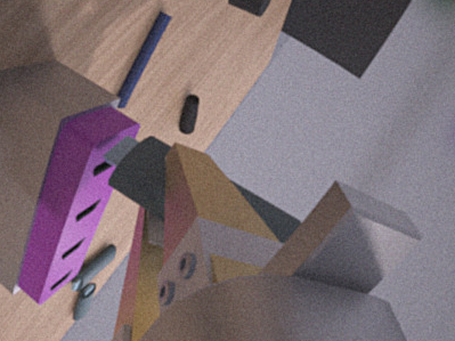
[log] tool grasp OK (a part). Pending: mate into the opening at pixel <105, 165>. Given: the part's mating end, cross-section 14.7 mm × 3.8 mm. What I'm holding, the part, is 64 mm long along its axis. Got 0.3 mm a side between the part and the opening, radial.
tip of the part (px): (114, 148)
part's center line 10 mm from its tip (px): (139, 163)
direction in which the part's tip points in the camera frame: [-0.83, -0.51, 0.24]
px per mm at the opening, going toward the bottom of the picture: 2.8
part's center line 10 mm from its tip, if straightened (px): (138, 165)
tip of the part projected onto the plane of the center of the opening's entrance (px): (109, 145)
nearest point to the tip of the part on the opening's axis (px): (110, 169)
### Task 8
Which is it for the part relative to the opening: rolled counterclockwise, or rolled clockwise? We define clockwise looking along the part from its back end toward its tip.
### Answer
counterclockwise
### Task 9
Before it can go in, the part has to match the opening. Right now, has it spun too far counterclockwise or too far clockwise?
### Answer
counterclockwise
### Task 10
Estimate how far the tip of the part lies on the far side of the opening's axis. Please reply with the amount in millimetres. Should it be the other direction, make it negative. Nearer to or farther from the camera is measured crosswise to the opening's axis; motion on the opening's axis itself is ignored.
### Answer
-8.4
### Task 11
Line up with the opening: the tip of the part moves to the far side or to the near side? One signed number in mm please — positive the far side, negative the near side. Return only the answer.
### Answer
8.4
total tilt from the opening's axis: 3°
